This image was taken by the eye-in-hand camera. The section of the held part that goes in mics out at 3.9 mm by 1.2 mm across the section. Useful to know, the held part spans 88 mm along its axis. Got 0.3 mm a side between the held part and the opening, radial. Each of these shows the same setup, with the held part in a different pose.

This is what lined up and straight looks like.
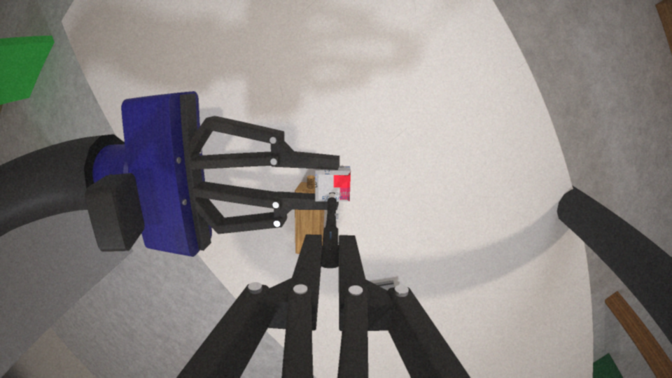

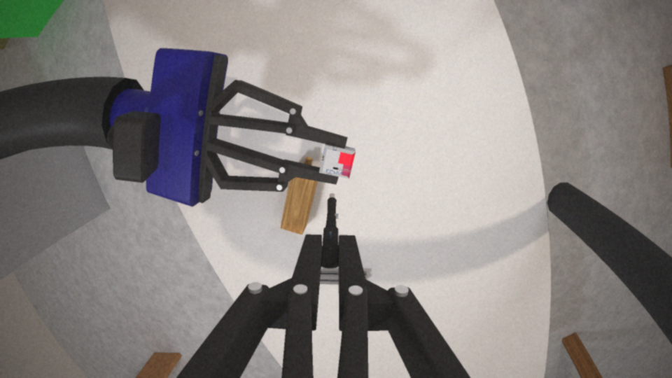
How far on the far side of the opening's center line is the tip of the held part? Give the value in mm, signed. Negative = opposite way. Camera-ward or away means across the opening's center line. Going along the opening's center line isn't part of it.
10

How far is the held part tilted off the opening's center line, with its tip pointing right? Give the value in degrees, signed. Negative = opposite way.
0
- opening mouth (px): x=335, y=168

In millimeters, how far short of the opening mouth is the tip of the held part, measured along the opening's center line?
Hard to tell at this size: about 9 to 33 mm. A closer look would help.

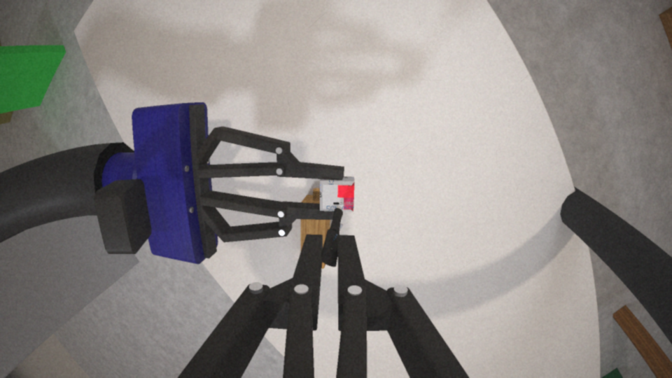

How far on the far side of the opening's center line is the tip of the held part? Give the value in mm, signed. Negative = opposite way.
1

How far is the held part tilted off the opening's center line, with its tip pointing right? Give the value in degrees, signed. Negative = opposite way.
2
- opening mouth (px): x=336, y=203
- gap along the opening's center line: 2 mm
